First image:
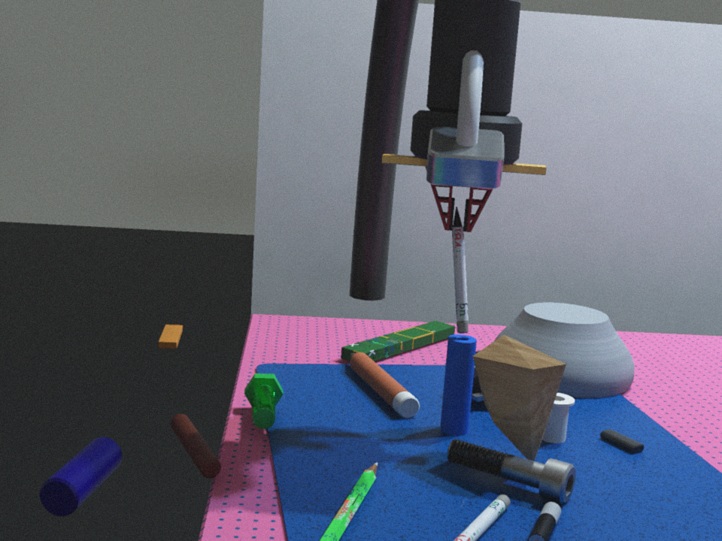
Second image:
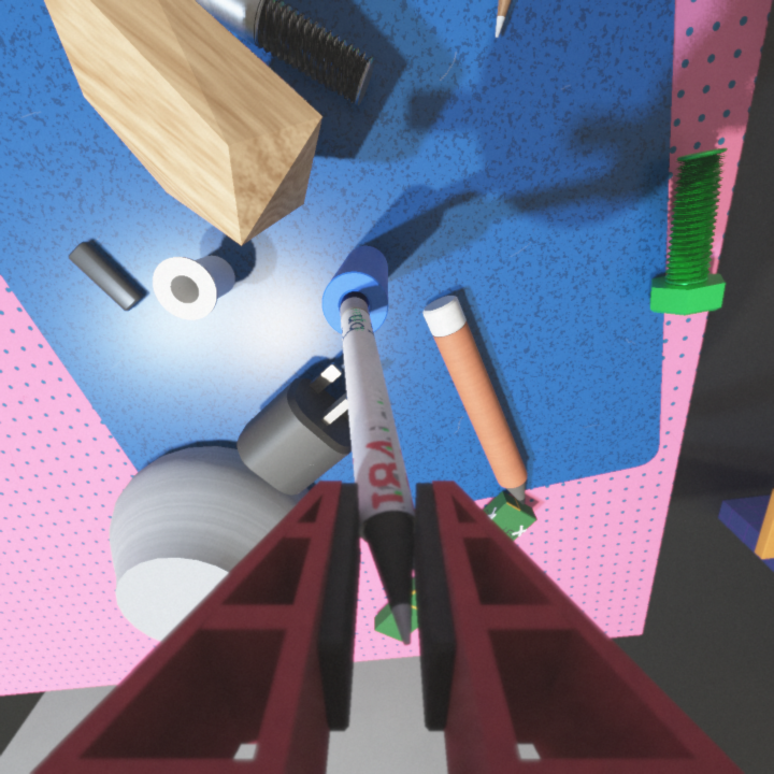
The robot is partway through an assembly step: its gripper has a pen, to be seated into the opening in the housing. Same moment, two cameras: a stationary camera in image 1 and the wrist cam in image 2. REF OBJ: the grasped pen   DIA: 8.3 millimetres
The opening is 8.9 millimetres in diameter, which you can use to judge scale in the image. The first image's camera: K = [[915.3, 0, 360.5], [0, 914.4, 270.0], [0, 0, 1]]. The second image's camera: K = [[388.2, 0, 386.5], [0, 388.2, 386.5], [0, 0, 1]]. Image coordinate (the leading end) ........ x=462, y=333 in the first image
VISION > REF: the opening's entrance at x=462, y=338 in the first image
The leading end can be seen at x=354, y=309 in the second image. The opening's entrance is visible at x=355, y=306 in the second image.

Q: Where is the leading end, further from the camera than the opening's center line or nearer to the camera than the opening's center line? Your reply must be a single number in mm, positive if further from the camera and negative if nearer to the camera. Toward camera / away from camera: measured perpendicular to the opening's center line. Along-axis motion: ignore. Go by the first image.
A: 0.0

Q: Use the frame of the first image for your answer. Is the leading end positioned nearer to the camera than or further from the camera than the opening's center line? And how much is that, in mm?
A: 0.0 mm

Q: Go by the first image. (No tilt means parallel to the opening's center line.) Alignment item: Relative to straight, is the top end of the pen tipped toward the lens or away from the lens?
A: The top end is tipped 9° away from the lens.

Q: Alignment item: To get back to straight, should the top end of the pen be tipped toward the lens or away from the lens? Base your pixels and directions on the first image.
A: The top end should be tipped 9° toward the lens.

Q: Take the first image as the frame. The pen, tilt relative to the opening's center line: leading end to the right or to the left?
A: Right

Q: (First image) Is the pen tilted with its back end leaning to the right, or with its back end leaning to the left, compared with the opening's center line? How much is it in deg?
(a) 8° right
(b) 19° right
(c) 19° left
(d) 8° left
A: d

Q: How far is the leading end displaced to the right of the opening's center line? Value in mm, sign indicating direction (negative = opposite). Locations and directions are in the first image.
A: 0.0
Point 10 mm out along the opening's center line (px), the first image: x=463, y=324
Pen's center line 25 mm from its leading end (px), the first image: x=461, y=298
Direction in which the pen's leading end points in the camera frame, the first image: [0.05, 1.00, 0.03]
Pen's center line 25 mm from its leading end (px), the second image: x=360, y=351
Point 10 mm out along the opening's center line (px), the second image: x=352, y=314
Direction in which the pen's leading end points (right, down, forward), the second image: [-0.13, -0.57, 0.81]
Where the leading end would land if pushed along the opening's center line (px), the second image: x=355, y=306
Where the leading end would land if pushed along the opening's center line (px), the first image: x=462, y=338

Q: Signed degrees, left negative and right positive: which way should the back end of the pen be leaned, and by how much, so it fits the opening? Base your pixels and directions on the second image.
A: -8°

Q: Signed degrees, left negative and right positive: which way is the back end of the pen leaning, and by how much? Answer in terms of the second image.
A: +8°
